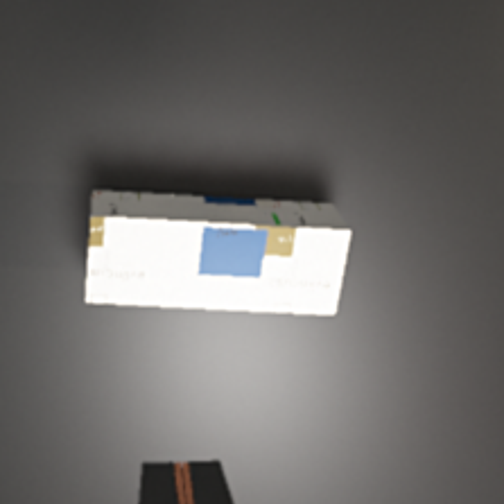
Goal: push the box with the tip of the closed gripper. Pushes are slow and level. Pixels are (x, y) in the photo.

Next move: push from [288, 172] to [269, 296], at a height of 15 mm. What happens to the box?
It slides, and turns clockwise by about 40° (seen from above).
